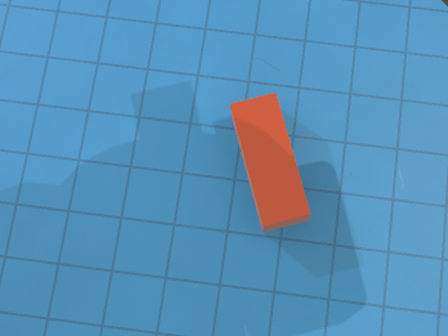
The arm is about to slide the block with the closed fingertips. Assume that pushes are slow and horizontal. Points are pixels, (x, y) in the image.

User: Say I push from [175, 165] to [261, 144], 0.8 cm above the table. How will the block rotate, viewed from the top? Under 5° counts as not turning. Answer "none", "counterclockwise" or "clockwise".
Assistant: clockwise

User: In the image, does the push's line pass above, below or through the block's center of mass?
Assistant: Above it

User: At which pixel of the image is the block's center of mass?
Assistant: [269, 162]
